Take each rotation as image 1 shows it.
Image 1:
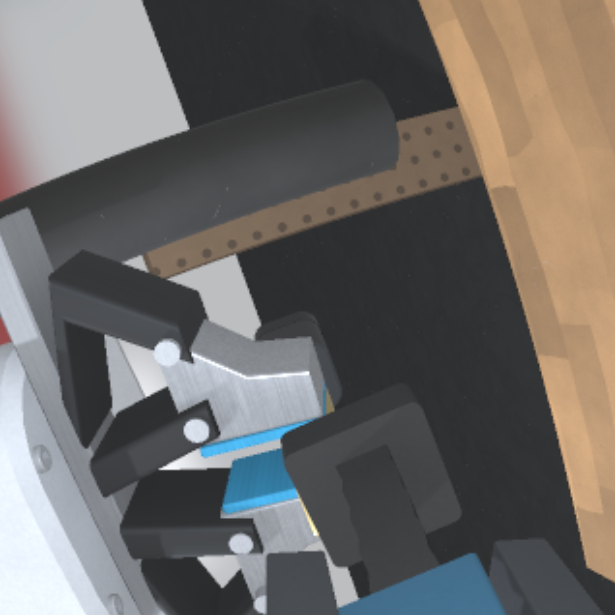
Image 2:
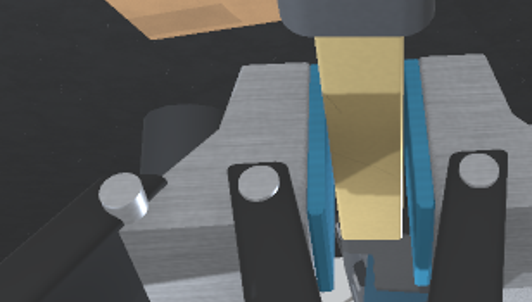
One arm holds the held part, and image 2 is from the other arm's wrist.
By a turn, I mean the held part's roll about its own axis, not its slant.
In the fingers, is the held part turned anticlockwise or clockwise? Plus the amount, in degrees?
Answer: Anticlockwise, 24°
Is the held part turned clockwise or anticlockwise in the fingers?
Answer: Anticlockwise
